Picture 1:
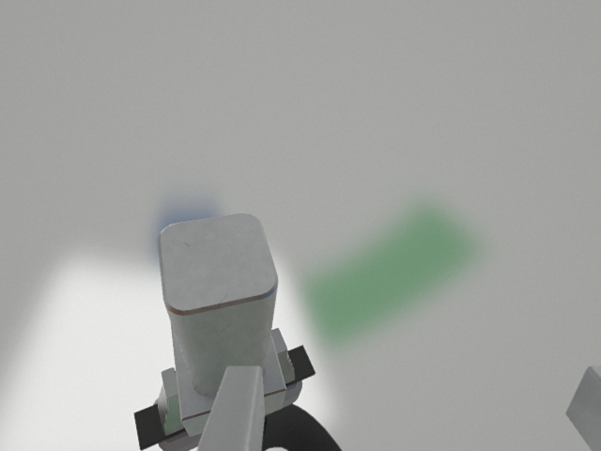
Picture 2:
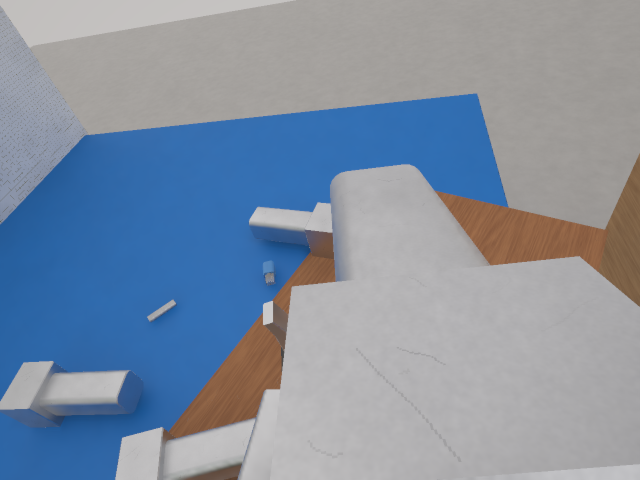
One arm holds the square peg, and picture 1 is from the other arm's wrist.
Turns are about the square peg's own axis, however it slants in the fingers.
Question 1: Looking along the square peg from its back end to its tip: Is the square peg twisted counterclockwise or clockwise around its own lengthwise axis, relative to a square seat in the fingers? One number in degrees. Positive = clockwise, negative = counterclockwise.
-7
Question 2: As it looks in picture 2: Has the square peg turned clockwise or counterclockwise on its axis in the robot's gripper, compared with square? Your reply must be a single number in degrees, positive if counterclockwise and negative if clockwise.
7
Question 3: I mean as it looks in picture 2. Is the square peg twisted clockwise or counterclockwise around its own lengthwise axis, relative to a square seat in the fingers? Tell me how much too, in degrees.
Counterclockwise, 7°
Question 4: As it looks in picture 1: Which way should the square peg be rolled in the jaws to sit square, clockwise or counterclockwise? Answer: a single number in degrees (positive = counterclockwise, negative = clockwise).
7
